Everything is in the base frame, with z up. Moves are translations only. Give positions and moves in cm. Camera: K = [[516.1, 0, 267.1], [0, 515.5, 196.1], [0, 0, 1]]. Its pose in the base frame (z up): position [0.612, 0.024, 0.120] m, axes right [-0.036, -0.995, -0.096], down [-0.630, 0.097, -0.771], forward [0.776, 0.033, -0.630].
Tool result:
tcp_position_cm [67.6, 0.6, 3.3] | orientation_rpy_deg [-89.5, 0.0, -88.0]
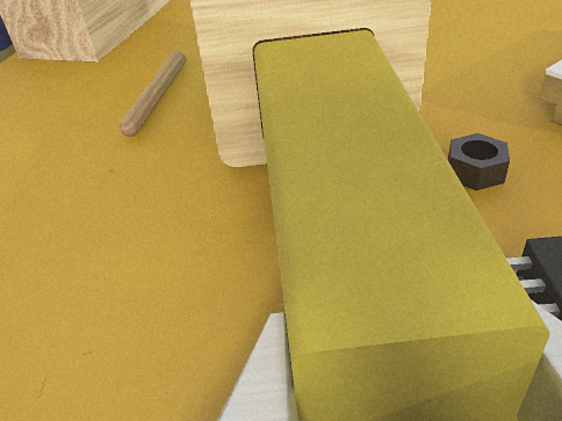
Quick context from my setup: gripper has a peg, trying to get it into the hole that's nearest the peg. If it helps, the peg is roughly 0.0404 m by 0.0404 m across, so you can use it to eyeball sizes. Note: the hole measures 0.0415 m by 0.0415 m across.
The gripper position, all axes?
[67.6, 0.6, 3.3]

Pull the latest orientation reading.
[-89.5, 0.0, -88.0]

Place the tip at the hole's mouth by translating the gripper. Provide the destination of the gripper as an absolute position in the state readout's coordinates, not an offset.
[67.7, 0.6, 3.3]
